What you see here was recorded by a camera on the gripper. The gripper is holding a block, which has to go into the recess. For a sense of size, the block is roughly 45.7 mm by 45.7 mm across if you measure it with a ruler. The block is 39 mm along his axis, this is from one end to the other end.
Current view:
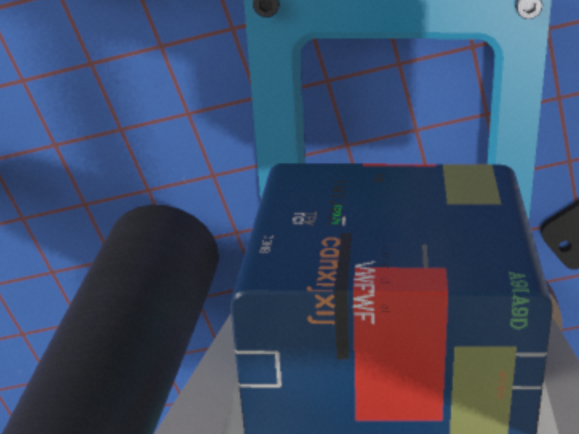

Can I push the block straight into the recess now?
Yes. It's lined up and straight, so guide it straight in.

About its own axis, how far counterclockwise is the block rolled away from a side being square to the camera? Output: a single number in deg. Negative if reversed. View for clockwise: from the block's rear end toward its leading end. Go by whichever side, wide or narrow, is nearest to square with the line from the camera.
0.0
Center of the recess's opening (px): (396, 130)
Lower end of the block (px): (391, 266)
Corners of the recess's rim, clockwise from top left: (298, 39), (496, 40), (484, 211), (307, 210)
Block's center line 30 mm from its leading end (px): (390, 371)
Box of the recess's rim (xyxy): [298, 39, 496, 211]
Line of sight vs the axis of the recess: 25.0 deg
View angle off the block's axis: 34.8 deg
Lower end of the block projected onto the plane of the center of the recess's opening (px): (392, 131)
